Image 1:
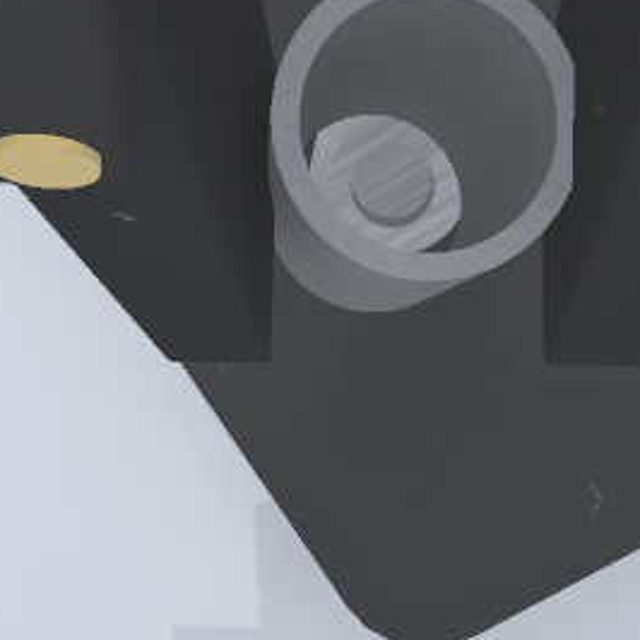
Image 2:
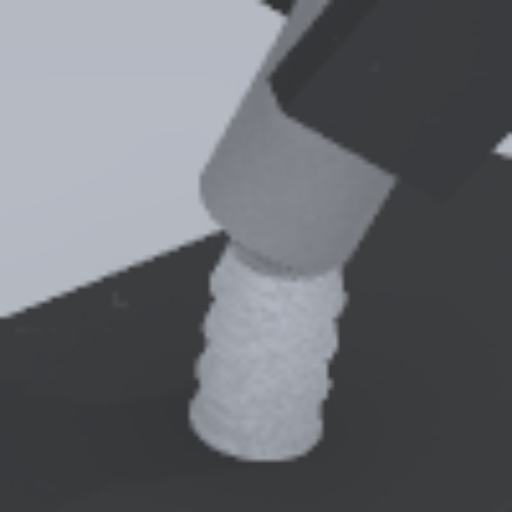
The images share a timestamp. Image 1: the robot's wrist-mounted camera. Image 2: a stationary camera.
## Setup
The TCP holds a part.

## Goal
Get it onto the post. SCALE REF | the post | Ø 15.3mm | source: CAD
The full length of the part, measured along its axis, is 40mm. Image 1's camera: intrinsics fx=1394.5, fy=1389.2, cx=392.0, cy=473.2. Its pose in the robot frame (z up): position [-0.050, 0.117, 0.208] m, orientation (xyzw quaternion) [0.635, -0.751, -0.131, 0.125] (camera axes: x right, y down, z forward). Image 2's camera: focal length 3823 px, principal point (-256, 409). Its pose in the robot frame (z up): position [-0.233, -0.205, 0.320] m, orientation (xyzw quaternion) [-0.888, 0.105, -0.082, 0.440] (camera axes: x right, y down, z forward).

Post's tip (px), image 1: (392, 185)
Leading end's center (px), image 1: (373, 204)
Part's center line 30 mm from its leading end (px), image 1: (411, 148)
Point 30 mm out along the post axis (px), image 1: (401, 254)
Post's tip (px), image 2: (284, 249)
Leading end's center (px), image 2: (275, 216)
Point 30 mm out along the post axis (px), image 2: (322, 19)
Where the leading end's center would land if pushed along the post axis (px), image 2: (271, 240)
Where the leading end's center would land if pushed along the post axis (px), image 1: (372, 198)
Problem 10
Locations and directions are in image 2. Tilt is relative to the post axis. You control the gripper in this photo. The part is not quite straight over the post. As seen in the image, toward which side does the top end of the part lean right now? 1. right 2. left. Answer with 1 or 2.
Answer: 1
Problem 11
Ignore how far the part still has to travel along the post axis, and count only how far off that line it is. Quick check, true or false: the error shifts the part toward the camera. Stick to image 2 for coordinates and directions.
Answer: False
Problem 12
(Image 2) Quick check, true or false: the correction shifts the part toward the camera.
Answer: True
